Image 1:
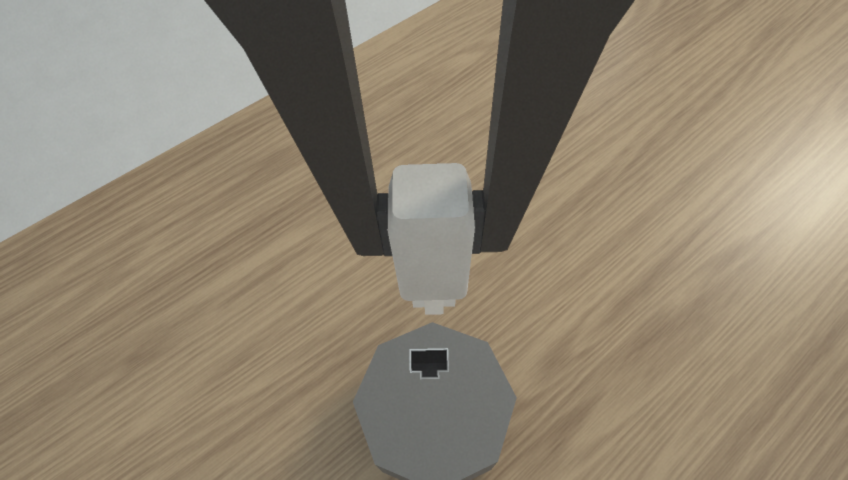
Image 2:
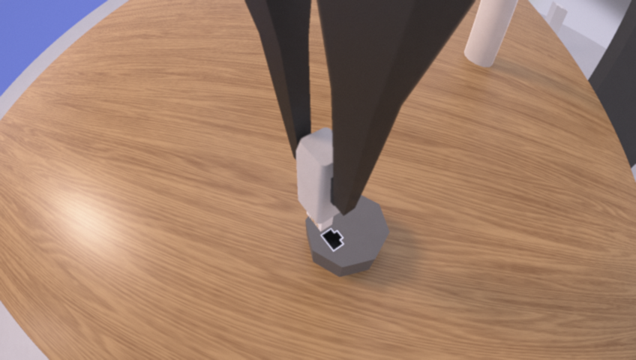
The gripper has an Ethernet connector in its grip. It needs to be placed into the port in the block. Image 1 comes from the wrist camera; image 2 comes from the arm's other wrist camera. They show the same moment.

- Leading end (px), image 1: [433, 296]
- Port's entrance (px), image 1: [429, 360]
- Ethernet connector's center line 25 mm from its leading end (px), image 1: [432, 256]
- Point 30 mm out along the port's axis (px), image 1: [426, 328]
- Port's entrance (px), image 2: [332, 239]
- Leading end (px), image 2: [319, 219]
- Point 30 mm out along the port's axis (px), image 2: [334, 217]
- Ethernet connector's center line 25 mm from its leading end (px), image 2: [321, 191]
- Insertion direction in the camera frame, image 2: [0.00, 0.55, 0.83]
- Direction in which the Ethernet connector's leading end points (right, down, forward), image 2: [-0.03, 0.57, 0.82]
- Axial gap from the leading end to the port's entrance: 34.0 mm
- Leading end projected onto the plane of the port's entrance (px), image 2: [318, 244]
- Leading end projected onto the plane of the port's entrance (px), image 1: [435, 336]
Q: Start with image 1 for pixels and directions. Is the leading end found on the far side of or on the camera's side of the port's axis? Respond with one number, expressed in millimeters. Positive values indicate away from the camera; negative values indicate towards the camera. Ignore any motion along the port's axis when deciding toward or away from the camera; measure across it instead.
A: 8.0
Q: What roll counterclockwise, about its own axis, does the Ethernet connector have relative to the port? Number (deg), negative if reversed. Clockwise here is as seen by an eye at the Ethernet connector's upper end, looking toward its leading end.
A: 0
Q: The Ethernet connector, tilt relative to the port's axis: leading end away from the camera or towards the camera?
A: Away
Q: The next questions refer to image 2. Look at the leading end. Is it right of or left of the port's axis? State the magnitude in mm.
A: 7.6 mm left
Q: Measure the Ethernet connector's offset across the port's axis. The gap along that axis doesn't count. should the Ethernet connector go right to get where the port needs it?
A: yes
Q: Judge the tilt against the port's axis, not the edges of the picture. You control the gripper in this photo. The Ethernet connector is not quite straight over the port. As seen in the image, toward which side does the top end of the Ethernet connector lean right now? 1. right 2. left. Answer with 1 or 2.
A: 1
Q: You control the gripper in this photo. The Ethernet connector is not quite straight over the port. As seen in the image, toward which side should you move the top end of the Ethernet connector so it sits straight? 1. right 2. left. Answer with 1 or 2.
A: 2
